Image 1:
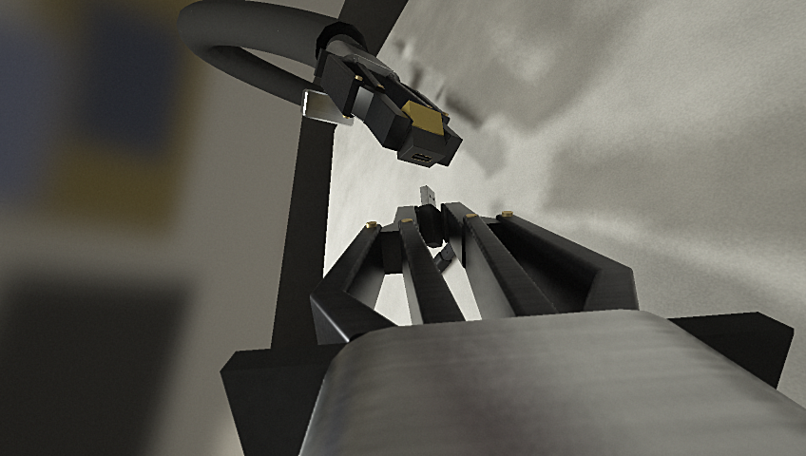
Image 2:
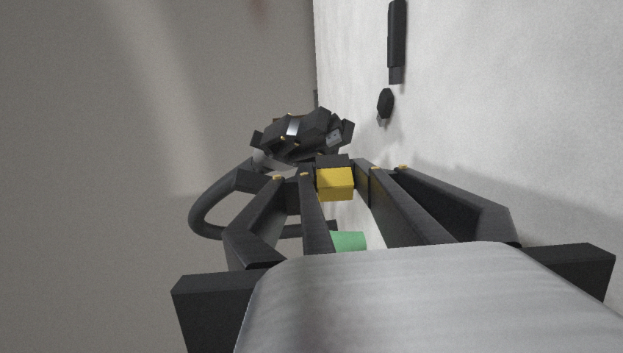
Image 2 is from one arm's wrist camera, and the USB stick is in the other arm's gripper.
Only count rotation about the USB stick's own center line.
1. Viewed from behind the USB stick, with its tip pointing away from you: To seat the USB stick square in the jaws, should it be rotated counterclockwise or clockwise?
Clockwise
